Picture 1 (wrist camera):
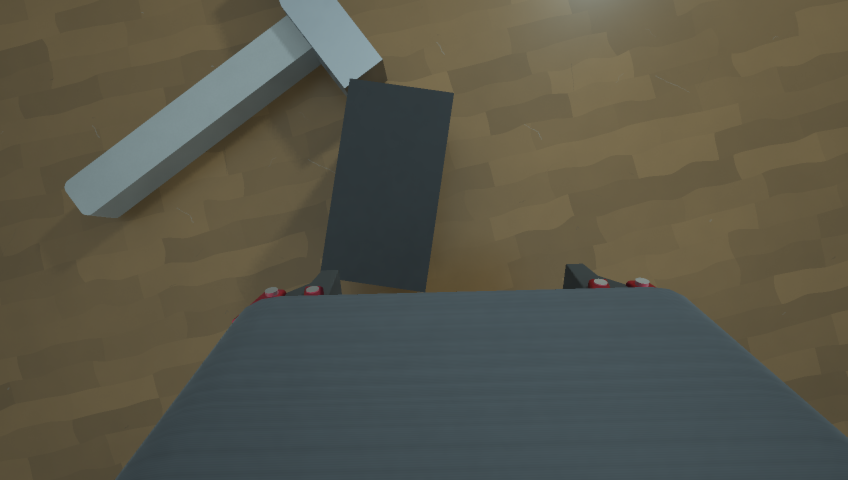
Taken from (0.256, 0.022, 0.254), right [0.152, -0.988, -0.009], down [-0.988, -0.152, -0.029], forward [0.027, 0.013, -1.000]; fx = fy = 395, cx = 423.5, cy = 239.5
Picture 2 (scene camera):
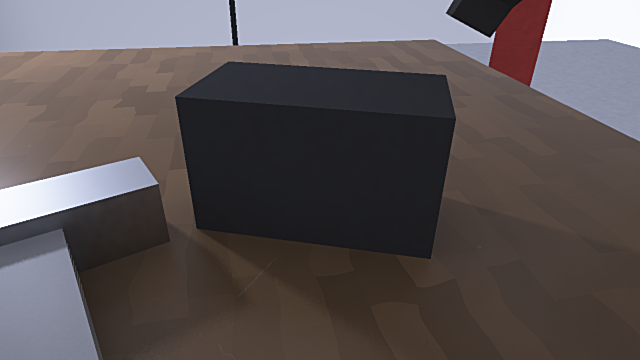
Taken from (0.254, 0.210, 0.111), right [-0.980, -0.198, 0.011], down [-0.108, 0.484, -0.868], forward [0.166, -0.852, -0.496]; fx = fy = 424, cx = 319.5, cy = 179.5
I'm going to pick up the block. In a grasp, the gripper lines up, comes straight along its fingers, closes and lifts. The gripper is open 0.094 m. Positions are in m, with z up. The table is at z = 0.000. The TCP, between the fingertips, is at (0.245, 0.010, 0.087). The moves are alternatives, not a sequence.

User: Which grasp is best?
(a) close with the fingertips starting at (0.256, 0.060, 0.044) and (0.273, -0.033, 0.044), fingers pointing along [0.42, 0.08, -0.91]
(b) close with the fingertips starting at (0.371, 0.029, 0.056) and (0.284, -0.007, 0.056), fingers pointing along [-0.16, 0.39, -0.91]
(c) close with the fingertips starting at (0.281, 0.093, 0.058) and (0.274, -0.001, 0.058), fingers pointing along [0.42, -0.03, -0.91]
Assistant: (c)

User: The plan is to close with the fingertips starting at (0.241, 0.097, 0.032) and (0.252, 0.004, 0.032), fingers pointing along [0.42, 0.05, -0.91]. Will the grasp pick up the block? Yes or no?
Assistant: Yes

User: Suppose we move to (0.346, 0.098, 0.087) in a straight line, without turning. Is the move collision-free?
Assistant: Yes.

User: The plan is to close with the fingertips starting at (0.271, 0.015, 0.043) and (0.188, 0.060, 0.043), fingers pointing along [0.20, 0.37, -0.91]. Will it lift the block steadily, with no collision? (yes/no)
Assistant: no

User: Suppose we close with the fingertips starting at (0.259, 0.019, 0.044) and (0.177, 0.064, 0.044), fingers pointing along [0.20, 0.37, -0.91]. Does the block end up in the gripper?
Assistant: No

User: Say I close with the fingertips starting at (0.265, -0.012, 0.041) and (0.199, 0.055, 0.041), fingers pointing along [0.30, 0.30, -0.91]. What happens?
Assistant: It slips out as the fingers close.

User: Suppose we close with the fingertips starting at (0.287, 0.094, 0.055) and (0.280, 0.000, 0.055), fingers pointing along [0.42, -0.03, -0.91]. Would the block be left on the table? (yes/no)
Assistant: no

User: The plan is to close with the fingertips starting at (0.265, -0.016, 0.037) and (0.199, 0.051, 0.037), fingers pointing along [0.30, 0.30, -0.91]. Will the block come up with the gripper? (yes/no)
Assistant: no

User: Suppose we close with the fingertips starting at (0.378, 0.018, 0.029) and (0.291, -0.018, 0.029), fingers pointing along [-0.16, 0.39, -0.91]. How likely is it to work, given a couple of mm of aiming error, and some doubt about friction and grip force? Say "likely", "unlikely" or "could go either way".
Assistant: unlikely

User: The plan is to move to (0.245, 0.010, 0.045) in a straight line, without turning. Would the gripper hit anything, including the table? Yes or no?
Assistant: Yes

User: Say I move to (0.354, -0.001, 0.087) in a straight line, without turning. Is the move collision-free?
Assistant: Yes
